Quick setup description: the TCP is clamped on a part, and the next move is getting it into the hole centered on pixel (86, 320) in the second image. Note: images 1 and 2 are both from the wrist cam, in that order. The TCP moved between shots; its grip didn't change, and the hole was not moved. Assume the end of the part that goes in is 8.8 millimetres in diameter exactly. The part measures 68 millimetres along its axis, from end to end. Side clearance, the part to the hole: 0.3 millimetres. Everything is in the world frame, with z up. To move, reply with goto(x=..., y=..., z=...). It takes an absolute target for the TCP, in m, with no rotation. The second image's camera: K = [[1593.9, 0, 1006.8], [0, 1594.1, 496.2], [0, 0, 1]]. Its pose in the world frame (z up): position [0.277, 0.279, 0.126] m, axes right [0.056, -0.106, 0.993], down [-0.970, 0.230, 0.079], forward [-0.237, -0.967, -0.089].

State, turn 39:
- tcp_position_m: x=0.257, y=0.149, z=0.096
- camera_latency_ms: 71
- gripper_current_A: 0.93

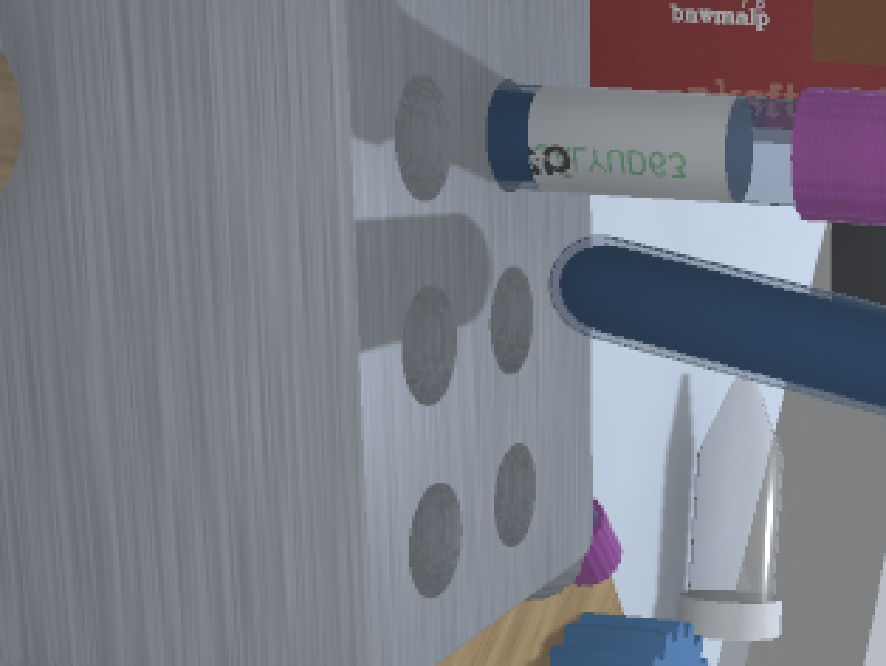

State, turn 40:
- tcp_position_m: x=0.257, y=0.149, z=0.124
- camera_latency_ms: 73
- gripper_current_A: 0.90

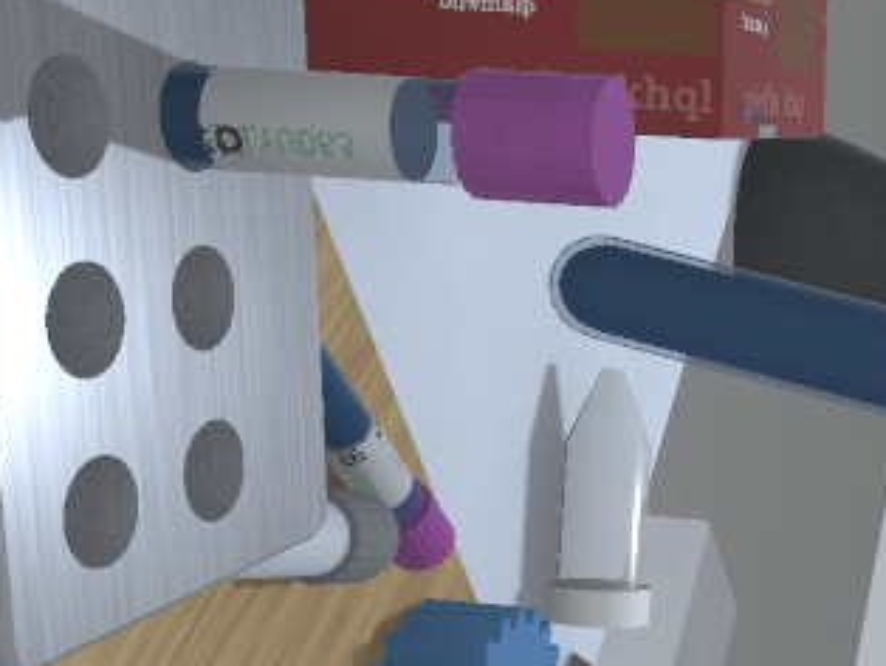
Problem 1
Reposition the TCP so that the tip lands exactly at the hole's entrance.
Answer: goto(x=0.253, y=0.163, z=0.091)
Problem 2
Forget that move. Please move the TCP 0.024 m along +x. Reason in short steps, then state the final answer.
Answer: Now at x=0.257, y=0.149, z=0.124
Move by x=0.024, y=0.000, z=0.000
x: 0.257 + 0.024 = 0.281
y: 0.149 + 0.000 = 0.149
z: 0.124 + 0.000 = 0.124
=> goto(x=0.281, y=0.149, z=0.124)
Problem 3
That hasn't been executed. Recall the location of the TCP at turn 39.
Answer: x=0.257, y=0.149, z=0.096
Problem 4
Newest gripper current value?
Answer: 0.90 A
